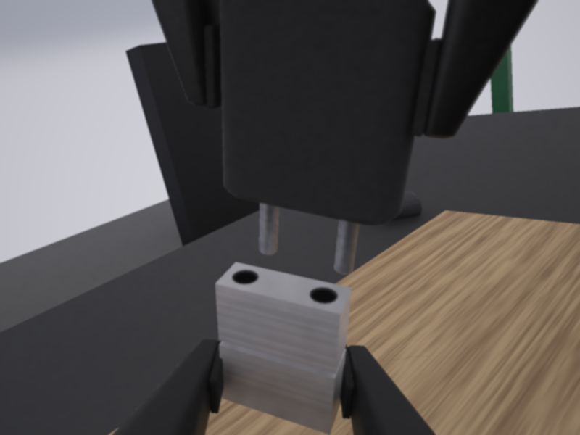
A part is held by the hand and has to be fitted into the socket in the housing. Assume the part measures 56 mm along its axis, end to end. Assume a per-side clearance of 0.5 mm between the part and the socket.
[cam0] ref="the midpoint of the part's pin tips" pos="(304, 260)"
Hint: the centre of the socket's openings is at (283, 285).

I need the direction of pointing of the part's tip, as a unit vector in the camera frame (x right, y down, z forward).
[-0.04, 0.90, 0.43]
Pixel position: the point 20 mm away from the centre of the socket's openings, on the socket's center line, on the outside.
(284, 204)
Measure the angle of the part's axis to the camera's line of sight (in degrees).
59°
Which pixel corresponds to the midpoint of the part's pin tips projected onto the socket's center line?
(283, 274)
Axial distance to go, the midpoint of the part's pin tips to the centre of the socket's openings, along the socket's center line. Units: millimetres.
2.9 mm
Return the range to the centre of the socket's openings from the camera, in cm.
10.0 cm
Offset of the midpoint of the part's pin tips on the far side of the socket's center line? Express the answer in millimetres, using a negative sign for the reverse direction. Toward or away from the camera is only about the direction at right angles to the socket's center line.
6.4
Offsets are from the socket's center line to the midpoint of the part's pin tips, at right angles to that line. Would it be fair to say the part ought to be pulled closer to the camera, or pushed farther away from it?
pulled
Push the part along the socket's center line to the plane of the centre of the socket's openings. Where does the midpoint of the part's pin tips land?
(304, 271)
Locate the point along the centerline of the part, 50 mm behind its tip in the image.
(321, 30)
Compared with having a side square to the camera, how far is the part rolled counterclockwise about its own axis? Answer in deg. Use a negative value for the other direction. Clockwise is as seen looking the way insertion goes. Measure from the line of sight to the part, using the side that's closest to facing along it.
-18
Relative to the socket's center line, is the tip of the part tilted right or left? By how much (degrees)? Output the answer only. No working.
Left, 2°
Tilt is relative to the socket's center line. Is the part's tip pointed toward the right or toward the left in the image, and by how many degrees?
Toward the left, 2°
